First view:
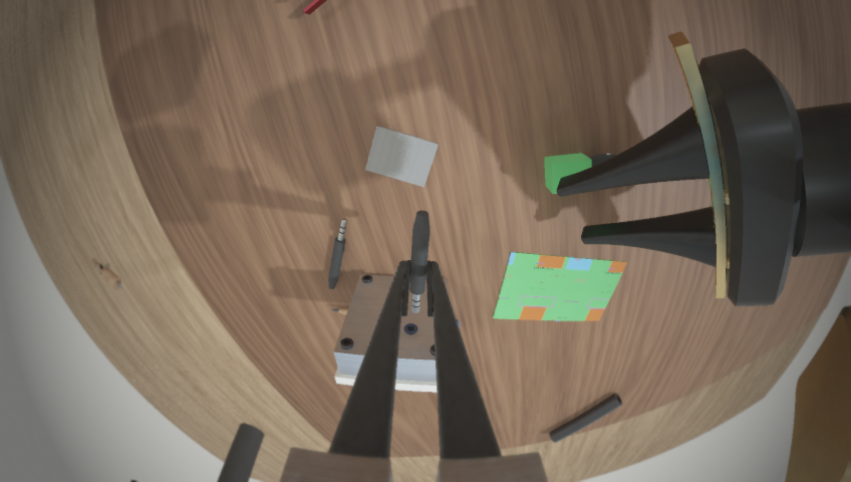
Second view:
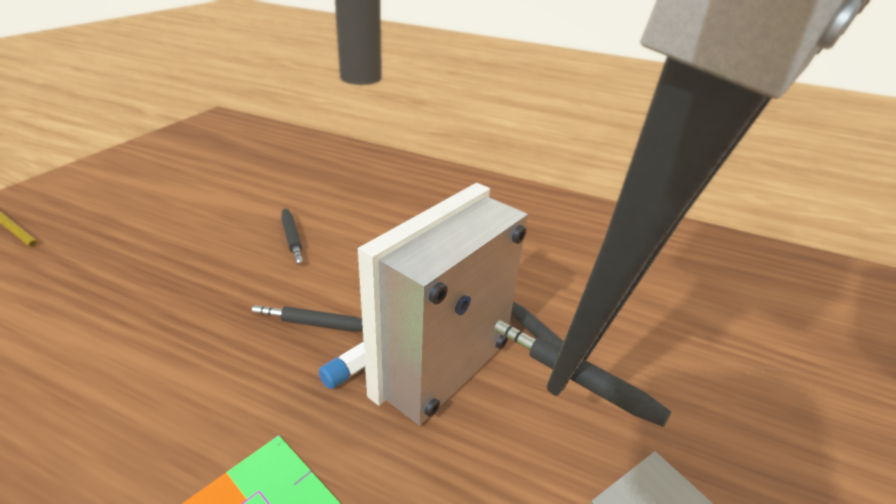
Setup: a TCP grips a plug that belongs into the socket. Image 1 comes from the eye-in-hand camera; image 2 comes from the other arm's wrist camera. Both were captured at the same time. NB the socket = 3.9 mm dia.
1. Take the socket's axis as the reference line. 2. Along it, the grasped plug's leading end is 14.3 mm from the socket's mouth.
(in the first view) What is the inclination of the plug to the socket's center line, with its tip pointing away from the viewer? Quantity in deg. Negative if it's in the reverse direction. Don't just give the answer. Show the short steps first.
Tip at (415,311)
50 mm back along its center line: (422,217)
If it were straight, that would be at (416,212)
The difference has a component of 4.5 px toward the viewer
At about 1.16 px/mm, that's 4.5 / 1.16 = 3.9 mm
Its back end leans asin(3.9 / 50) = 4° that way, so its tip points away from the viewer
Final answer: 4

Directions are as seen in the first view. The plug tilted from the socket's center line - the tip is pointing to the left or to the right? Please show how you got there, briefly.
Tip at (415,311)
50 mm back along its center line: (422,217)
If it were straight, that would be at (416,212)
The difference has a component of 5.6 px to the right
At about 2.71 px/mm, that's 5.6 / 2.71 = 2.1 mm
Its back end leans asin(2.1 / 50) = 2° that way, so its tip points to the left
Final answer: left

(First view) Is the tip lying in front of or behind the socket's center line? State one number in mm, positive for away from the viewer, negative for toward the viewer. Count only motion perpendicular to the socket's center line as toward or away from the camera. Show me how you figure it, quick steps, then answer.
The first view: tip at (415,311), socket at (410,328)
The second view: tip at (496,325), socket at (464,305)
Let g be the gap along the axis, d the offset away from the first view's camera, and s the offset to the right in the first view
s ≈ 2.3 mm
In the first view it looks 7.9 mm out along the axis: 0.69 g + 0.72 d - 0.01 s = 7.9
In the second view it looks 0.1 mm across the axis (down is positive): 0.63 d + 0.78 s = 0.1
Solving: g = 14.3 mm, d = -2.7 mm
Final answer: -2.7

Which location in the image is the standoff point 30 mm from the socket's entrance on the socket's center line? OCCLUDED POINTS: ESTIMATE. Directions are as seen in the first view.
(410,281)

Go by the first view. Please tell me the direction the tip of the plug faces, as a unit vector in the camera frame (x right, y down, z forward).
[-0.07, 0.82, 0.57]

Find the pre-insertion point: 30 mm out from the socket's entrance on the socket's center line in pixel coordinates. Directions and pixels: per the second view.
(545,352)

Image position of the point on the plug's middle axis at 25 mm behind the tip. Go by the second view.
(569,365)

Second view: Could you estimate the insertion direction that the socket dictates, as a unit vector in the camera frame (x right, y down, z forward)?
[-0.77, -0.40, 0.50]

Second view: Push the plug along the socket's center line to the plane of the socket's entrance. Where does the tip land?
(459,303)

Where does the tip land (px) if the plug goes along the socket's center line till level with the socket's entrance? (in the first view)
(415,332)
